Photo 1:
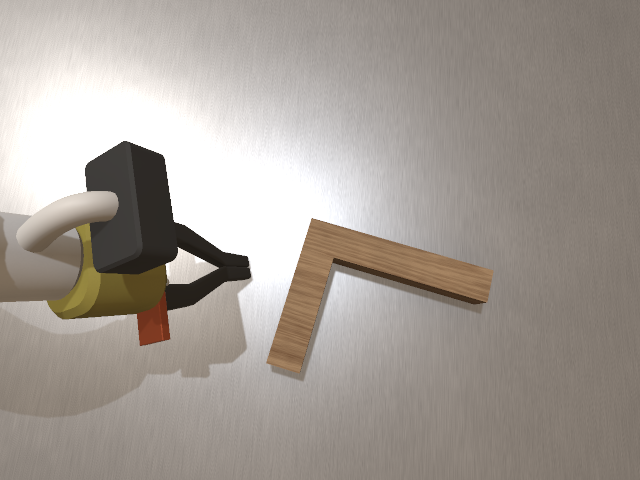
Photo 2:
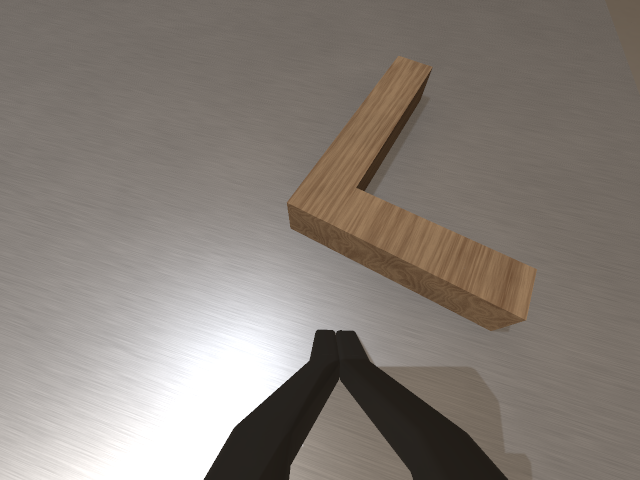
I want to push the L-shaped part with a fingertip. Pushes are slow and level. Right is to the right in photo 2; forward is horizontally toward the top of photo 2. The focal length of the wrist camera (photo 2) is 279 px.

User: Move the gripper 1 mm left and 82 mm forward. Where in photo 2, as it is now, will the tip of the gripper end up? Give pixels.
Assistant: (330, 200)

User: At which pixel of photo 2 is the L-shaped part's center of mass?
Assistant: (385, 178)

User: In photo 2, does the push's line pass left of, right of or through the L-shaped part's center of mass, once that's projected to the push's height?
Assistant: Left of it

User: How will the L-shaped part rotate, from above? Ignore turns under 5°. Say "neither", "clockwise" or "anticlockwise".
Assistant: clockwise

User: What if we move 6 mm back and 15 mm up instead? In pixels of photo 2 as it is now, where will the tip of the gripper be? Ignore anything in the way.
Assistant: (338, 349)
